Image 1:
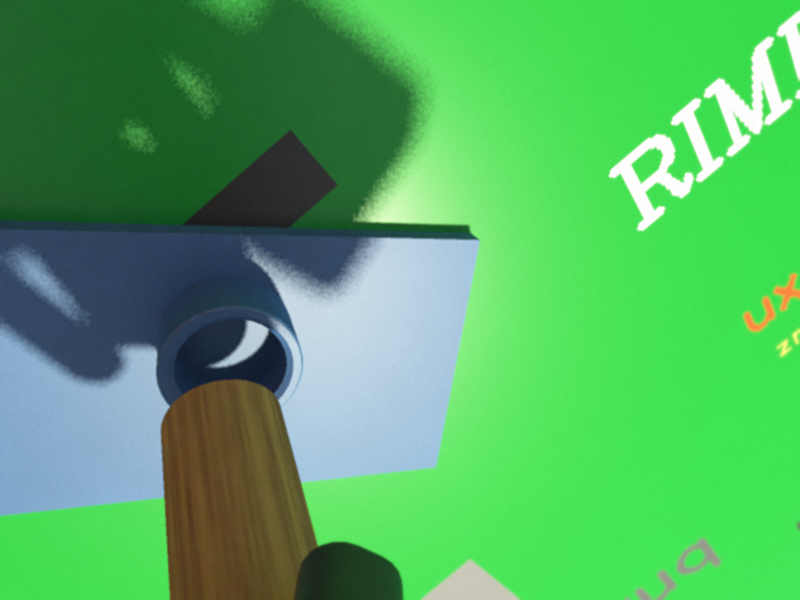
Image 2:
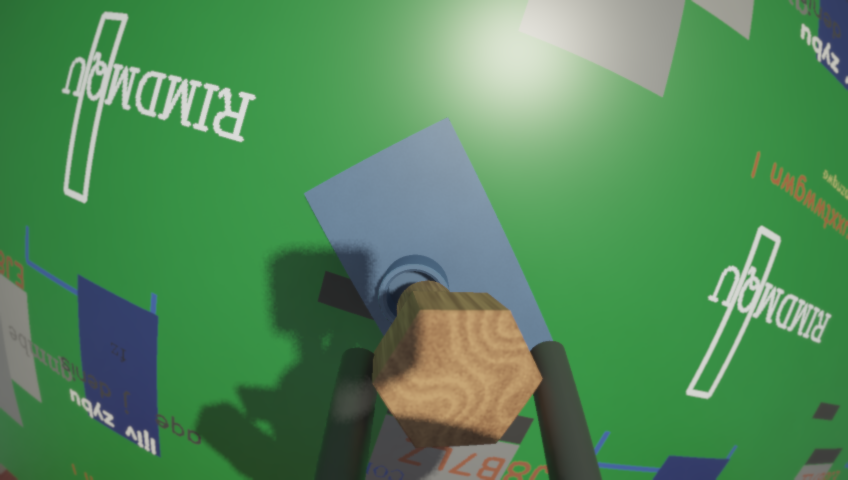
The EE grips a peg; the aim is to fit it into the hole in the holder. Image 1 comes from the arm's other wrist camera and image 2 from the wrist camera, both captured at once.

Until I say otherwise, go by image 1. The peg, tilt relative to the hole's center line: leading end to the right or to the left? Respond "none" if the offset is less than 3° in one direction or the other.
none

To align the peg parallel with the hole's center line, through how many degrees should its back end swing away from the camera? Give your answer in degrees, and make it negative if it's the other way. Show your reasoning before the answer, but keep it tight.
Leading end at [223, 424]
30 mm back along its center line: [248, 577]
If it were straight, that would be at [236, 555]
The difference has a component of 26.4 px further from the camera
At about 5.15 px/mm, that's 26.4 / 5.15 = 5.1 mm
Its back end leans asin(5.1 / 30) = 10° that way, so its leading end points nearer to the camera
So: -10

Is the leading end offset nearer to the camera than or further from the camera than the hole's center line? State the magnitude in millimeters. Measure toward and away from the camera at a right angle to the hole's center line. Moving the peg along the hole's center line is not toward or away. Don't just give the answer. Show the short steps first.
Image 1: leading end at [223, 424], hole at [232, 371]
Image 2: leading end at [426, 309], hole at [414, 299]
Let g be the gap along the axis, d the offset away from image 1's camera, and s the offset to the right in image 1
s ≈ -2.7 mm
In image 1 it looks 9.0 mm out along the axis: 0.53 g + 0.85 d + 0.02 s = 9.0
In image 2 it looks 3.3 mm out along the axis: 0.34 g - 0.6 d - 0.72 s = 3.3
Solving: g = 10.8 mm, d = 3.9 mm
So: 3.9 mm further
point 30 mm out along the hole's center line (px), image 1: [247, 476]
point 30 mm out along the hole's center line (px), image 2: [410, 332]
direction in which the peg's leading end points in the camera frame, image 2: [-0.13, -0.08, 0.99]
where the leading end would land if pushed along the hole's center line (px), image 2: [426, 299]
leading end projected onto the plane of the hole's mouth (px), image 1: [219, 390]

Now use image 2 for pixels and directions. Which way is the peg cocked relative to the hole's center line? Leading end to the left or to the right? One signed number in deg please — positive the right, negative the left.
-6

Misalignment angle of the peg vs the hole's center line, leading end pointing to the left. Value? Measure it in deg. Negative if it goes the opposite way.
6
